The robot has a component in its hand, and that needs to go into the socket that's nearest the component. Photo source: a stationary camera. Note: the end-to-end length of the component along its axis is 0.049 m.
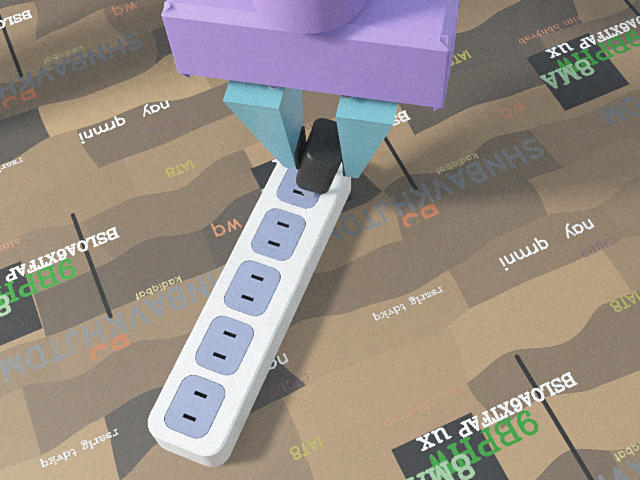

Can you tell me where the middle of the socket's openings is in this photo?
[303, 183]
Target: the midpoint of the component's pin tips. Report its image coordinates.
[310, 184]
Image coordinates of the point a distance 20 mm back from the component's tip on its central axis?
[317, 167]
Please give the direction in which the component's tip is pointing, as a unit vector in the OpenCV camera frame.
[-0.20, 0.40, 0.90]
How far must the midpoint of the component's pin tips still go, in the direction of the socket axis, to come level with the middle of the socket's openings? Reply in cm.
0.2 cm
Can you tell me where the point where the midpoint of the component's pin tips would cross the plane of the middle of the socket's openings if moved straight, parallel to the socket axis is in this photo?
[310, 186]
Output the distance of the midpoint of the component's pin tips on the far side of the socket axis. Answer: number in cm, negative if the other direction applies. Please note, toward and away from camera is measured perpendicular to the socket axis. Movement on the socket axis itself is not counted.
-0.3
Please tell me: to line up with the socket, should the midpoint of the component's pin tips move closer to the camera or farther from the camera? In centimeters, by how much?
0.3 cm farther
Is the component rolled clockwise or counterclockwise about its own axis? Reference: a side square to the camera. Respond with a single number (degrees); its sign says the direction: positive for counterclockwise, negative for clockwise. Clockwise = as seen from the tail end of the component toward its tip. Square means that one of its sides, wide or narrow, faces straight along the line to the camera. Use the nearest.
+7
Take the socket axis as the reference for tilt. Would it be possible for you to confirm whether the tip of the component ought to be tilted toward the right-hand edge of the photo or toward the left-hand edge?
It ought to be tilted toward the right-hand edge.
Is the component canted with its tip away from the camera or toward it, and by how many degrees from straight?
Tip away from the camera, 7°
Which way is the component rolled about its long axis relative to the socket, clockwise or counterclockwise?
Counterclockwise
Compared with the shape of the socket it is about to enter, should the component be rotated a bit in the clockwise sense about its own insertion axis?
Yes
